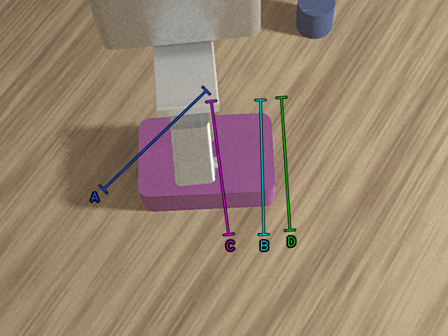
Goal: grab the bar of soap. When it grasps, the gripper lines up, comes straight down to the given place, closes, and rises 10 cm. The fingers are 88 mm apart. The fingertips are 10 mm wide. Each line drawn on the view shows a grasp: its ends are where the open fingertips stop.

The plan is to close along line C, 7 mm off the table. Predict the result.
It's held firmly, and lifts cleanly.
